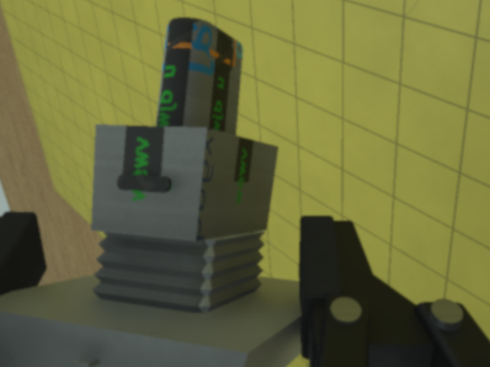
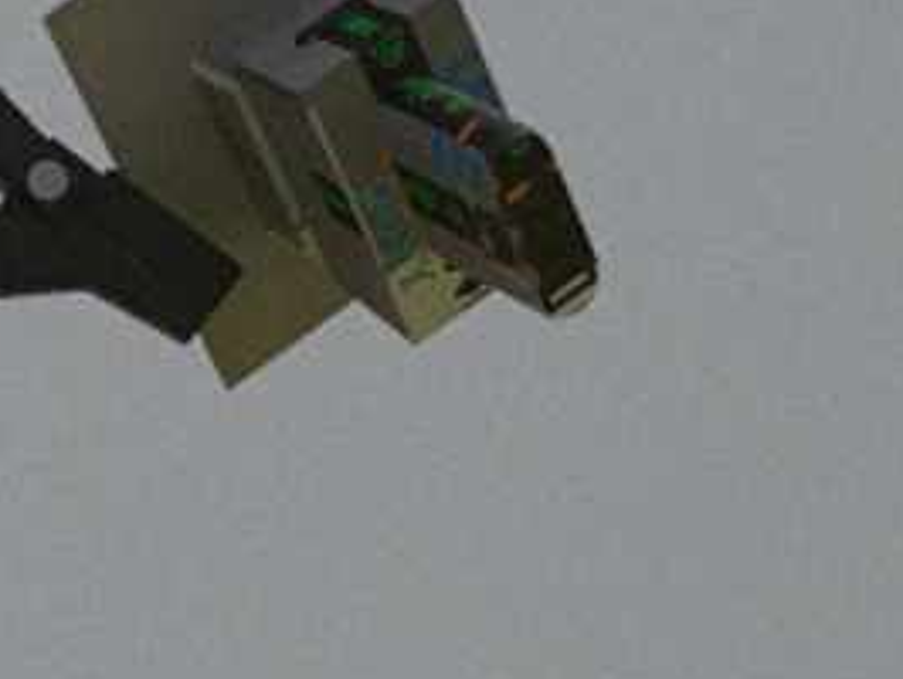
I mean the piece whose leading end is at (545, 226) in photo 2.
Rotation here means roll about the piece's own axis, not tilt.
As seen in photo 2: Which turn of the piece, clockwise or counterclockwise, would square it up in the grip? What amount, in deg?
counterclockwise, 18 degrees

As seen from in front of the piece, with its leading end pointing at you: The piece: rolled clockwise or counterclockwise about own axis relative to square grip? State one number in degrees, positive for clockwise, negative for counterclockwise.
18

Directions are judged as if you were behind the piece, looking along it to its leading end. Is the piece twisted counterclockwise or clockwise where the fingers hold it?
counterclockwise
